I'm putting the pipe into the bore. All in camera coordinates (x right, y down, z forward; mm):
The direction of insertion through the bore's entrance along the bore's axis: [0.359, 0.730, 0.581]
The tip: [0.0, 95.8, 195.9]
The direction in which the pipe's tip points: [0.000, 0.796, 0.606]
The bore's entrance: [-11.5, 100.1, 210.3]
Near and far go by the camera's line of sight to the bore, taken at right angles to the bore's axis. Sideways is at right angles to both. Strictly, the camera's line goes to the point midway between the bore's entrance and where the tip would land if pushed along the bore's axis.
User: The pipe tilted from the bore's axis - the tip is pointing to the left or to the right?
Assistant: left
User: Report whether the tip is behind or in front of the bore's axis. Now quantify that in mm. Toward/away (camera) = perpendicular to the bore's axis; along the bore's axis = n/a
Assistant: in front, 16 mm
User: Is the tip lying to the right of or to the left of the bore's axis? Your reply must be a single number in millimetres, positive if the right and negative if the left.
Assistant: 6
